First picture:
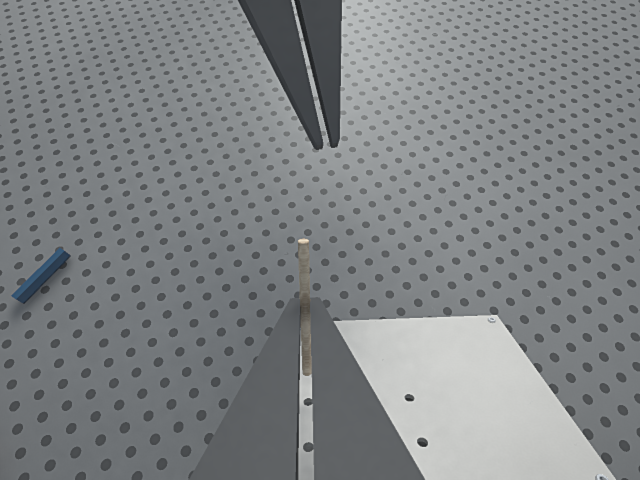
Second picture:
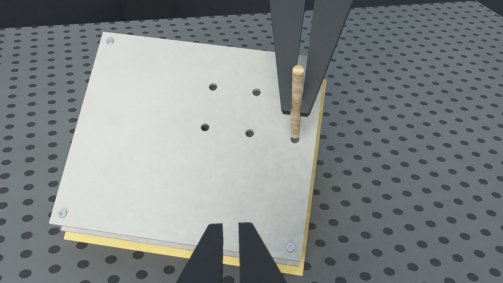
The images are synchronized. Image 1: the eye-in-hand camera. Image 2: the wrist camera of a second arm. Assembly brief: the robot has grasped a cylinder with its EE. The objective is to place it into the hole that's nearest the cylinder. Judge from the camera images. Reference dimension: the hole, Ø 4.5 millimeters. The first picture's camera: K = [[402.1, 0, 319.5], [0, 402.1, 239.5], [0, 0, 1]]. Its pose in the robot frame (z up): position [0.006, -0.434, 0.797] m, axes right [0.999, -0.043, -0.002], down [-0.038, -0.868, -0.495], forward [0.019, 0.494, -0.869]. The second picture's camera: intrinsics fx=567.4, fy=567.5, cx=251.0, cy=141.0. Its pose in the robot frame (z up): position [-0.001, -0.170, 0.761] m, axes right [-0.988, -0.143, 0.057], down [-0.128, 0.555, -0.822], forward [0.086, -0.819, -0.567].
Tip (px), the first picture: [307, 373]
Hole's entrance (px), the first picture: [308, 401]
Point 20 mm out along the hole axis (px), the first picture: [306, 367]
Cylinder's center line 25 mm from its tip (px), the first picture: [305, 327]
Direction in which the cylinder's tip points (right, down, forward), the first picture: [0.01, 0.90, 0.43]
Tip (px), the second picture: [295, 134]
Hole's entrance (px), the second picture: [294, 139]
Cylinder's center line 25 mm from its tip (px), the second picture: [296, 113]
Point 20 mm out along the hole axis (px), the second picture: [296, 124]
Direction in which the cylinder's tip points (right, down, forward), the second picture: [0.05, 0.35, 0.93]
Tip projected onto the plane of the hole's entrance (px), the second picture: [294, 144]
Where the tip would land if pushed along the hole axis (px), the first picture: [308, 396]
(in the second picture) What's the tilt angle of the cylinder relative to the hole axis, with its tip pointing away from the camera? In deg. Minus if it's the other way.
0
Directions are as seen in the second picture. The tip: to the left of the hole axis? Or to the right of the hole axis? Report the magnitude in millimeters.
Left, 0.1 mm
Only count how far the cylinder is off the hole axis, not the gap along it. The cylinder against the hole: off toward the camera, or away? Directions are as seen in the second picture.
toward the camera
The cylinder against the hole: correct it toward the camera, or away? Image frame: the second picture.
away
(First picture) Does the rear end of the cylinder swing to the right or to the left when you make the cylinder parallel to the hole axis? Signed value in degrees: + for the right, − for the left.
-1
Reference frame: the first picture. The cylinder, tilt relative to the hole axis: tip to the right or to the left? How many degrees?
Left, 1°
